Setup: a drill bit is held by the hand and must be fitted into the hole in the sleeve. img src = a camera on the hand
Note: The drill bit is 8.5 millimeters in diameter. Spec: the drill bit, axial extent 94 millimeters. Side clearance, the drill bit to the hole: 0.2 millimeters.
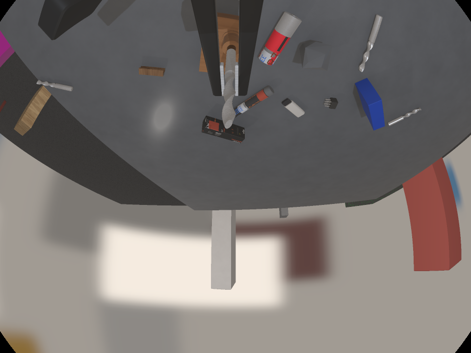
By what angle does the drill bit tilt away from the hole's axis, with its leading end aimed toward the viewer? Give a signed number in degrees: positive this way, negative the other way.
0

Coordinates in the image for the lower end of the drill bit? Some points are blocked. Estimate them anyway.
[231, 52]

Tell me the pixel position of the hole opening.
[231, 48]

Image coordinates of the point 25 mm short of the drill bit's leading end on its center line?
[230, 64]

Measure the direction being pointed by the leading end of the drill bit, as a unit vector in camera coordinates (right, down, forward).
[0.00, -0.92, 0.40]

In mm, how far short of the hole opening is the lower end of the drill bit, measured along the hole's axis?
Hard to tell from this far: probably 0 to 19 mm. A closer look would help.

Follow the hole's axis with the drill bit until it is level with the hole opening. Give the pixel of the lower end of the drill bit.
[231, 48]

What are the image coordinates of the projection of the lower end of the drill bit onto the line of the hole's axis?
[231, 51]
